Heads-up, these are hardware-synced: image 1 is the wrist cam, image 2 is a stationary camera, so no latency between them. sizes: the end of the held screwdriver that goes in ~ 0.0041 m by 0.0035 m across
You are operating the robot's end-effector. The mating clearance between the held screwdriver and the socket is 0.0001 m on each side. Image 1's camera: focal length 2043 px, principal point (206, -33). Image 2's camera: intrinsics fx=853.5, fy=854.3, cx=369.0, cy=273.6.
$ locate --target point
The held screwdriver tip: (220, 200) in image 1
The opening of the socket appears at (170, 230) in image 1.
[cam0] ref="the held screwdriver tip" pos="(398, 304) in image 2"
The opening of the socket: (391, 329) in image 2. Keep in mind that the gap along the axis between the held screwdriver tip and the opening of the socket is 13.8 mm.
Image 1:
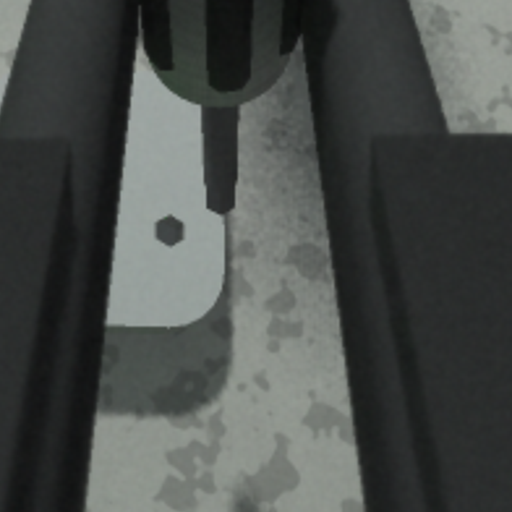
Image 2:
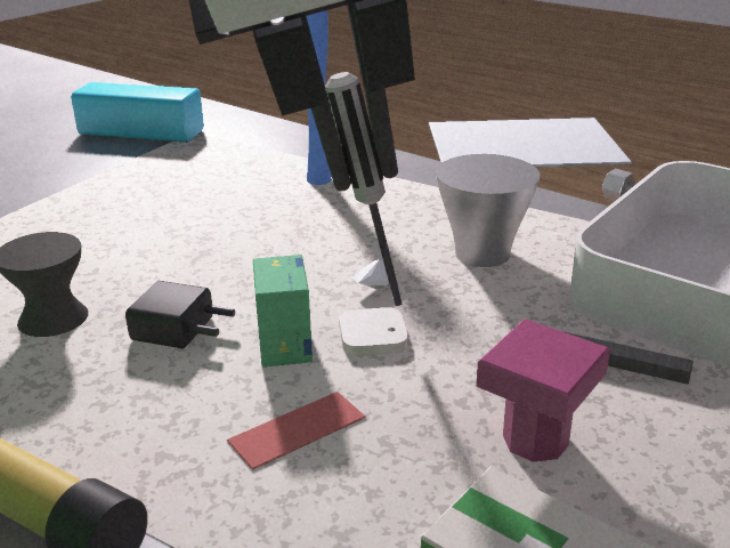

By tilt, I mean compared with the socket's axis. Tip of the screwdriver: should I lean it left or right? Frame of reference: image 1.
Left.

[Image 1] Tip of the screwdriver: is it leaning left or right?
Right.

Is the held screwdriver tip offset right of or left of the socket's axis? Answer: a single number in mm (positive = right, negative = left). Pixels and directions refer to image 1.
3.8

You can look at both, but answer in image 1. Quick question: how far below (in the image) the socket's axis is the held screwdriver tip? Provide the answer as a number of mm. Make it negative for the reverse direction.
-1.2

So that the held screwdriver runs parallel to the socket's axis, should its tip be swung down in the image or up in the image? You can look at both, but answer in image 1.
Up

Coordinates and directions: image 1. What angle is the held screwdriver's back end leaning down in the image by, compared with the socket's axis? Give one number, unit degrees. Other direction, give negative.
-3
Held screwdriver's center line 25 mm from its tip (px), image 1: (220, 143)
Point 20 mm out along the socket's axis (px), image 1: (201, 198)
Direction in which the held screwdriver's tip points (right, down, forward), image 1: [0.01, 0.37, 0.93]
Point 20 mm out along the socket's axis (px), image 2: (391, 295)
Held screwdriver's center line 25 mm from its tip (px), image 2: (387, 261)
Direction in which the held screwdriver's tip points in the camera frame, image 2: [0.23, 0.86, 0.46]
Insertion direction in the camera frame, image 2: [0.01, 0.87, 0.49]
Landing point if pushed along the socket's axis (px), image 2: (398, 327)
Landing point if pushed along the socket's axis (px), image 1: (198, 223)

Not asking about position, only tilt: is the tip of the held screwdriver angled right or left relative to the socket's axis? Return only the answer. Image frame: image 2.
Right

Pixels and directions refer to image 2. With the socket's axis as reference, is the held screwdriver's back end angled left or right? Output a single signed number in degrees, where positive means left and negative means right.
13
